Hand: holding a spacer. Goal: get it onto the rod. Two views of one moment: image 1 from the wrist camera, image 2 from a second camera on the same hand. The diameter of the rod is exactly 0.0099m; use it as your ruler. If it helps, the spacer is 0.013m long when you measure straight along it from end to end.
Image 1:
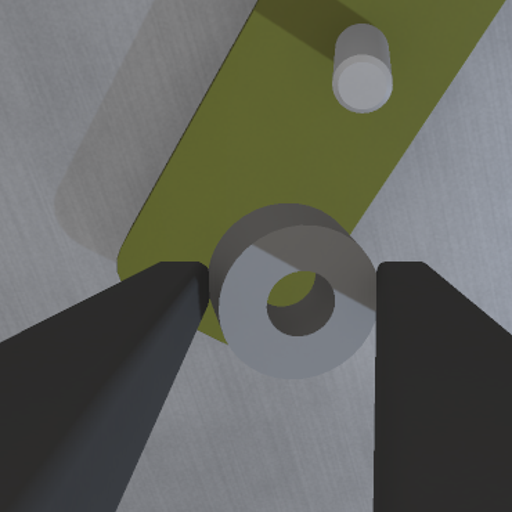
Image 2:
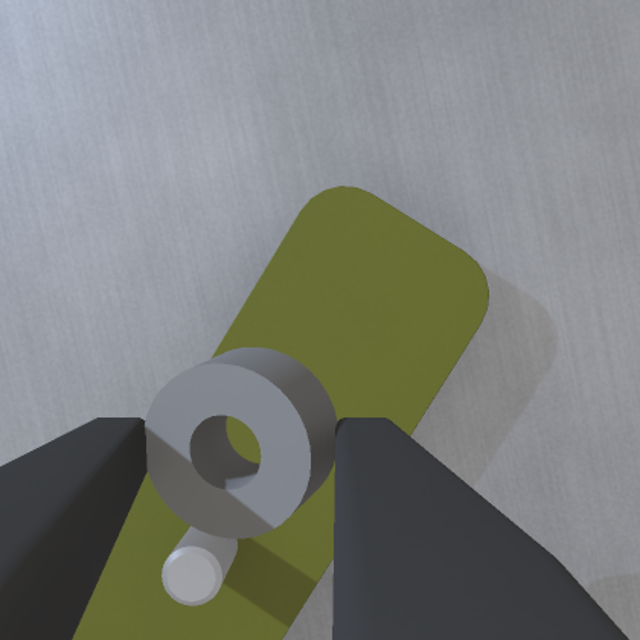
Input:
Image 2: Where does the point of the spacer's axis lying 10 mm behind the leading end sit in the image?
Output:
[232, 447]

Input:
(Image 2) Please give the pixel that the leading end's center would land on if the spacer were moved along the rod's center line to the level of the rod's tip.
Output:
[268, 416]

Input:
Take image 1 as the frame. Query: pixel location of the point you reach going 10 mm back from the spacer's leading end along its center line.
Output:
[297, 297]

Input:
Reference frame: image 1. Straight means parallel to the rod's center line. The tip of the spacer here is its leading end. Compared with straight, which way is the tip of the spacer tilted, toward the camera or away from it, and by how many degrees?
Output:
Away from the camera, 9°

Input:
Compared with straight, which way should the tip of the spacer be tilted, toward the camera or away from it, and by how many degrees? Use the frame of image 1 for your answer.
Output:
Toward the camera, 9°

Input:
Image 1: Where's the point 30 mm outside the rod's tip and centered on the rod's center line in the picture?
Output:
[363, 150]

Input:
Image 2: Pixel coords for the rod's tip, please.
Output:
[191, 577]

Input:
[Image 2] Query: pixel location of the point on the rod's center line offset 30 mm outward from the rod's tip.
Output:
[155, 637]

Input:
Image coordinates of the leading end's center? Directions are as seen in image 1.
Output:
[283, 276]

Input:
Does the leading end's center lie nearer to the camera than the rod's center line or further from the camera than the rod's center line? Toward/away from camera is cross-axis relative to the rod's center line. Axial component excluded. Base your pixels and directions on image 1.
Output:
further

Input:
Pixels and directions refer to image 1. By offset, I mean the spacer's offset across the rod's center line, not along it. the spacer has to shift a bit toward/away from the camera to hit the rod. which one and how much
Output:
toward, 27.6 mm

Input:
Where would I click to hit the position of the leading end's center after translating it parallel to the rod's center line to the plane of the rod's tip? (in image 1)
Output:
[290, 232]

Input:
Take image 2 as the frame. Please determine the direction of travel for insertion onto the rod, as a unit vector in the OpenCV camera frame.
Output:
[0.02, -0.09, 1.00]

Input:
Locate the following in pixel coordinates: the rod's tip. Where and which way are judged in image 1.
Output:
[362, 85]

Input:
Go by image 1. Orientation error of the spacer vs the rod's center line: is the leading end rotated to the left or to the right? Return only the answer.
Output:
left

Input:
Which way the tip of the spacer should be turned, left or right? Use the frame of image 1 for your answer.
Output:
It should be turned to the right.

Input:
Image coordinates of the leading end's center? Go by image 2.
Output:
[259, 429]

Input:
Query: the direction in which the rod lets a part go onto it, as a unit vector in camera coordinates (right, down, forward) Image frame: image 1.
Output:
[-0.02, -0.43, 0.90]
